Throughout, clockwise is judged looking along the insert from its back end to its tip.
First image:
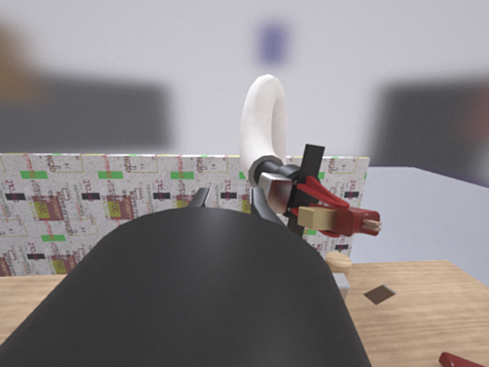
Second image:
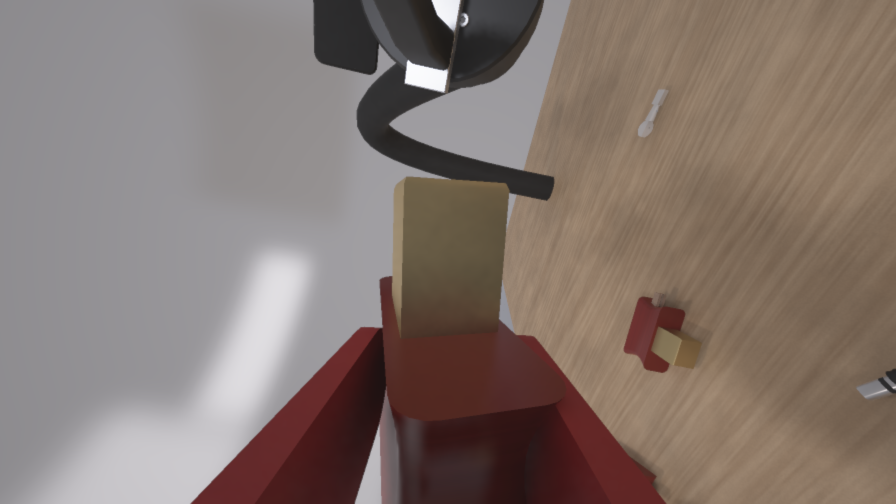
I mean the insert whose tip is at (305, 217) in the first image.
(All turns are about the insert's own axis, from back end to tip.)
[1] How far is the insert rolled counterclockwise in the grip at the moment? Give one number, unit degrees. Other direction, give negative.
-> -15
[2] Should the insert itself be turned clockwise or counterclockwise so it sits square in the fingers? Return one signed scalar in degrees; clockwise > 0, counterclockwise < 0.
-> -15
